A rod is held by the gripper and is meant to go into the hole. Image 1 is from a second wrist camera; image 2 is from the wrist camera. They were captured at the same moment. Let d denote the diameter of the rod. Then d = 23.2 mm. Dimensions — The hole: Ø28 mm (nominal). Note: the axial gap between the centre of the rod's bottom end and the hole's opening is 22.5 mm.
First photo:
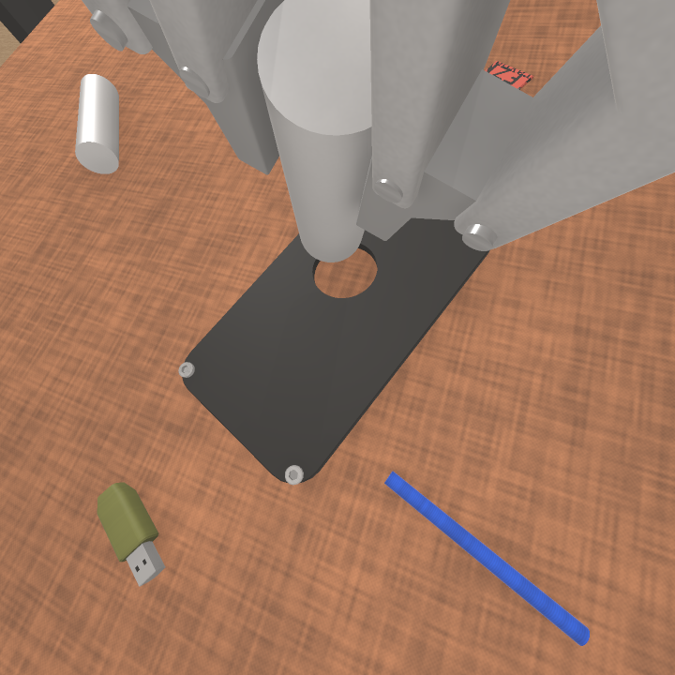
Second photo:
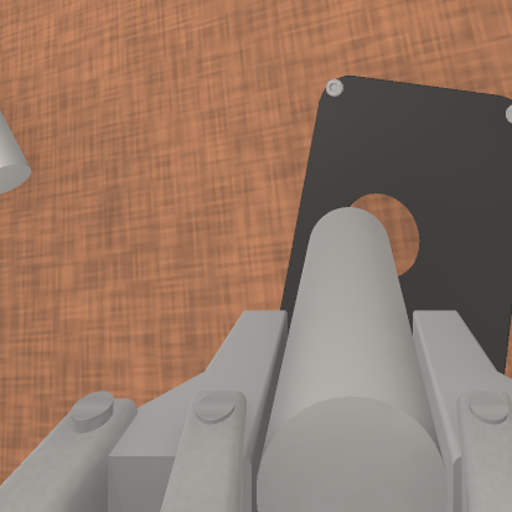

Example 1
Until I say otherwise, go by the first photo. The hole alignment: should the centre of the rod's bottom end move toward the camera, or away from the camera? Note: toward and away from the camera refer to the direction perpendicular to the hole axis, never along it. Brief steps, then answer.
The first photo: tip at [331, 231], hole at [344, 268]
The second photo: tip at [349, 247], hole at [377, 237]
Let g be the gap along the axis, d the offset away from the first photo's camera, and s the offset to the right in the first photo
s ≈ -1.5 mm
In the first photo it looks 14.3 mm out along the axis: 0.54 g + 0.84 d + 0.01 s = 14.3
In the second photo it looks -2.3 mm across the axis (down is positive): -1.0 d - 0.07 s = -2.3
Solving: g = 22.8 mm, d = 2.4 mm
Answer: toward
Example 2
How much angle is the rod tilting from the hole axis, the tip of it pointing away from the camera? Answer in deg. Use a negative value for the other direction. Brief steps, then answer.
If it were straight, the rod would be seen about 40° from end-on
It's seen about 20° from end-on
Its back end leans 40 - 20 = 20° toward the camera, so its tip points away from the camera
Answer: 20
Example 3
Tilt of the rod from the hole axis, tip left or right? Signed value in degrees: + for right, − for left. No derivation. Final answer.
-6
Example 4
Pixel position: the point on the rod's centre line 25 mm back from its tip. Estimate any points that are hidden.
[331, 199]
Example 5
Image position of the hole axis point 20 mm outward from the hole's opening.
[337, 239]
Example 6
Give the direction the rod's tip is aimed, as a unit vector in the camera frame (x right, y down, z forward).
[0.00, 0.02, 1.00]
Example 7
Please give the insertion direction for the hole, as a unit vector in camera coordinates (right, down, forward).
[0.17, 0.34, 0.93]
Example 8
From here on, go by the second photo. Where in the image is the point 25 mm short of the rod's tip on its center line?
[349, 293]
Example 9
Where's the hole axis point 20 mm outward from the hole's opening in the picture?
[360, 249]
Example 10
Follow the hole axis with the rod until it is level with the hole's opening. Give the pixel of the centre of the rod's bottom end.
[369, 233]
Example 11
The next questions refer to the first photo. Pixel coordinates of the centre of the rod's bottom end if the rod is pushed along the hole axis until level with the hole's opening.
[339, 265]
